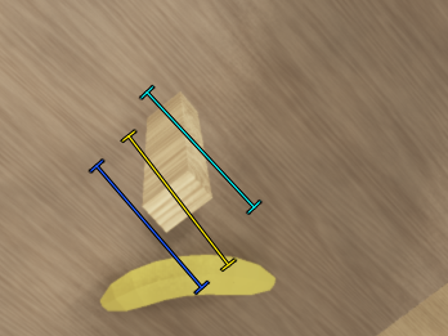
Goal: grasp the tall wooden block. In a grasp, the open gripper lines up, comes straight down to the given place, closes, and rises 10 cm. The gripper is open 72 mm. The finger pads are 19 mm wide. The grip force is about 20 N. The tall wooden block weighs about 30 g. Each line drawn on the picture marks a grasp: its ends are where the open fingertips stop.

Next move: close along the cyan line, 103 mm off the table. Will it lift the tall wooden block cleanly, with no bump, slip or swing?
Yes
